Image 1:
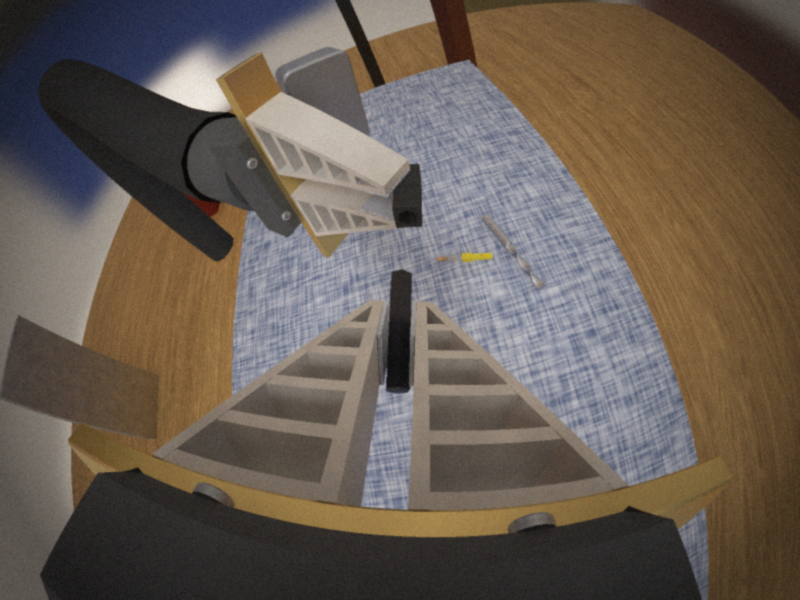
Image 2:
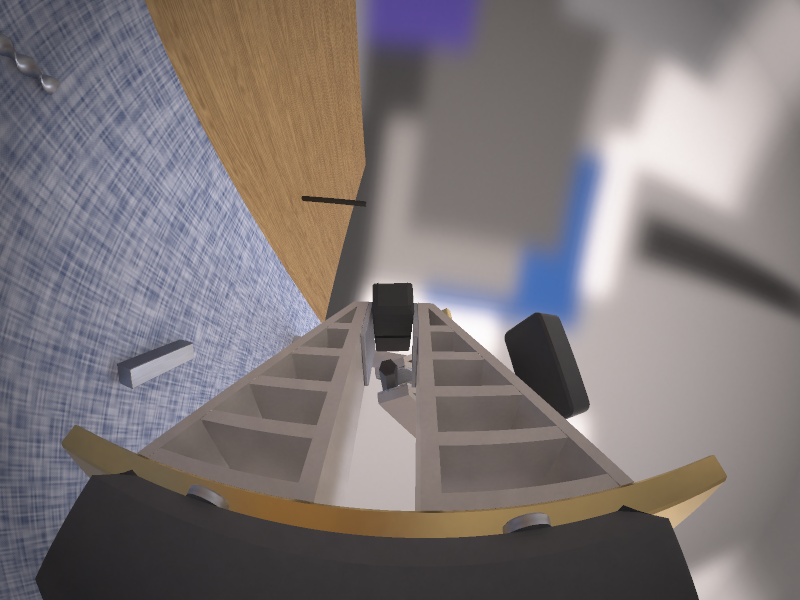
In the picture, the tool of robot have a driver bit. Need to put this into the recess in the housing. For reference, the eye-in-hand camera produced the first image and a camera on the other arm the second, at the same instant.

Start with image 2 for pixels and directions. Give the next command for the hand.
Roll the driver bit 12.8 deg anticlockwise, as seen from its rear end. Shift the driver bit 1.5 mm to the right and 1.8 mm further from the camera. Then push it straight in.

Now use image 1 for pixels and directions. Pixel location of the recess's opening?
[407, 217]

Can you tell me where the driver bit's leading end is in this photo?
[401, 274]

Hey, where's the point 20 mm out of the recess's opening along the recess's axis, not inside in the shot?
[406, 267]

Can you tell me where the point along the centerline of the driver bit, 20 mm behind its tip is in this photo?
[399, 336]

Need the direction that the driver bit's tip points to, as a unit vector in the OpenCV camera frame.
[0.03, -0.88, 0.47]

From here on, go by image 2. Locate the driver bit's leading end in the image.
[388, 367]

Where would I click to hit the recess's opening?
[392, 337]

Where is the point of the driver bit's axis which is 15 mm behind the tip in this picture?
[389, 379]

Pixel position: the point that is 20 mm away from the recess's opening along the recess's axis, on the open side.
[392, 361]

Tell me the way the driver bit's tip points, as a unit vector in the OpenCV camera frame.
[0.00, -0.53, -0.85]

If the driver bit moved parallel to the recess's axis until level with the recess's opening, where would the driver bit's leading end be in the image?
[387, 343]

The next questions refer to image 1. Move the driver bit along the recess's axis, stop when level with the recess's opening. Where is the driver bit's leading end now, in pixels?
[402, 221]

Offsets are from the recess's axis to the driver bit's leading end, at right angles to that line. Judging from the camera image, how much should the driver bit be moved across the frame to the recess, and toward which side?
1.6 mm toward the right

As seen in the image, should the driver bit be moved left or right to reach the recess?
Right
